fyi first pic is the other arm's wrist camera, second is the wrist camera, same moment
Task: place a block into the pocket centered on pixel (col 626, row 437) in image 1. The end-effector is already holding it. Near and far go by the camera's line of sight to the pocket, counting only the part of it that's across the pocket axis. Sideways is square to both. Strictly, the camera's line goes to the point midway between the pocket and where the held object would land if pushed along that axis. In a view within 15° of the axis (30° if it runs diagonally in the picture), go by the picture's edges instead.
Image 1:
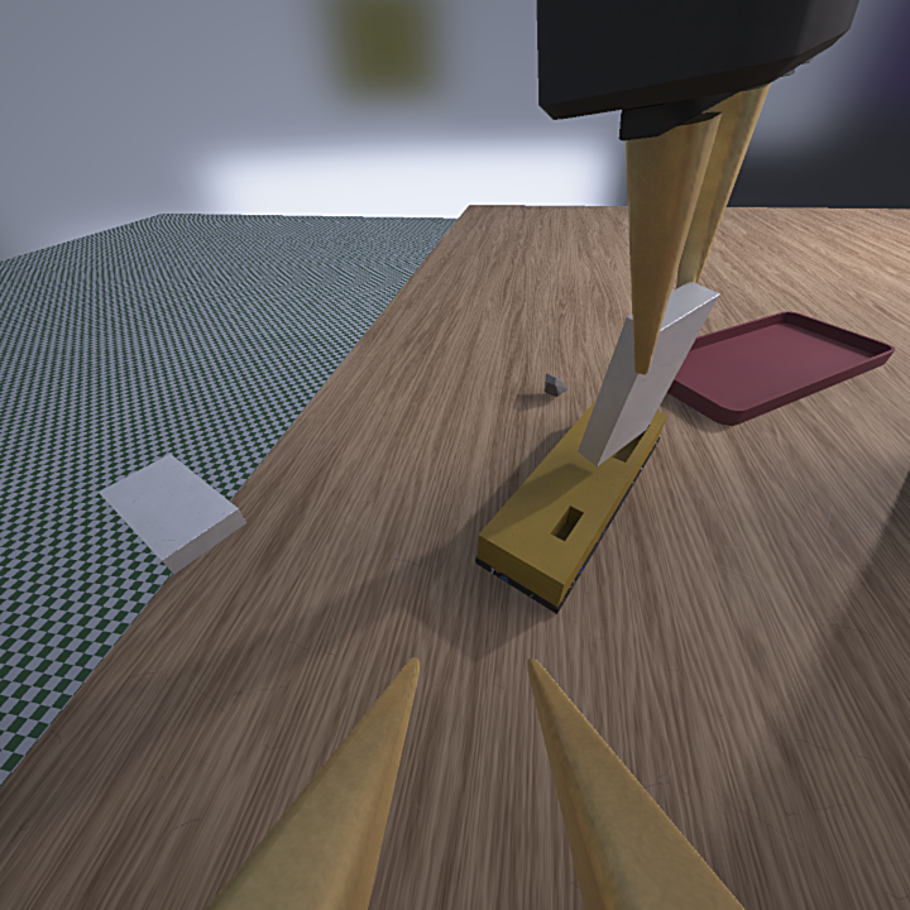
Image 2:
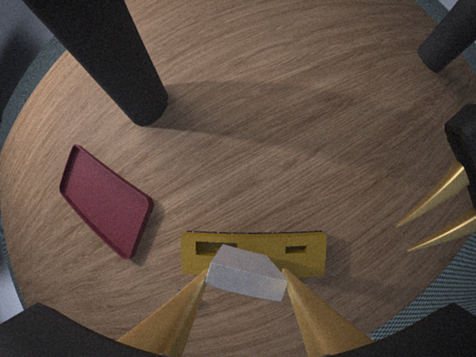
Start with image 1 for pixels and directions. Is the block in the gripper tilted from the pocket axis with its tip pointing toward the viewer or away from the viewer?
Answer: Away
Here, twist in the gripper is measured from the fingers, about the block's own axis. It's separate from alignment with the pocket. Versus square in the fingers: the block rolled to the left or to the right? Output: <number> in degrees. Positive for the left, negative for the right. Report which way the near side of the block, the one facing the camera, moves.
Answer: 15
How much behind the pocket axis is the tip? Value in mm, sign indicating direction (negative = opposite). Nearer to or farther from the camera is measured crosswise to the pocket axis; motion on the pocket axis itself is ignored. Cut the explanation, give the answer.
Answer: -30.4
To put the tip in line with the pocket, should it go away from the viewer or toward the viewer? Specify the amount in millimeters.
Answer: 30.4 mm away
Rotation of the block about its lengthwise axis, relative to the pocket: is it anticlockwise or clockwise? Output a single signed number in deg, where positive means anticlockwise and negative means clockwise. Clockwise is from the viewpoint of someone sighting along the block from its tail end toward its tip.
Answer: -15
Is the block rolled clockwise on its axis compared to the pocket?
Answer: Yes
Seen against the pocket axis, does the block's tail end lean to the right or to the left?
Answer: Right
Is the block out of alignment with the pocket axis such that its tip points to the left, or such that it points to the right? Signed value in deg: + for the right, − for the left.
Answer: -5
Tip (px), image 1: (612,440)
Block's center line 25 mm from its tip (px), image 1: (627,409)
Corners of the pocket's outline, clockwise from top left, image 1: (626,416), (650,424), (625,462), (599,452)
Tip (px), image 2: (242,256)
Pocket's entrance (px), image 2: (215,249)
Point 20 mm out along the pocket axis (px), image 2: (210,254)
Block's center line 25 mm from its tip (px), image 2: (243,261)
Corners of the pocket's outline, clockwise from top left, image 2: (195,241), (237,243), (237,257), (195,254)
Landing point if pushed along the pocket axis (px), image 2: (244,251)
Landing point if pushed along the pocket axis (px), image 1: (605,463)
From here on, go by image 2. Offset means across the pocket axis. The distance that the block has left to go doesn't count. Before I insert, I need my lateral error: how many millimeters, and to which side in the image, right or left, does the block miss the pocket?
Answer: 26.9 mm, right
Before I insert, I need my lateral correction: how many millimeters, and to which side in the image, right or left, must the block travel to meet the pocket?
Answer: 26.9 mm, left
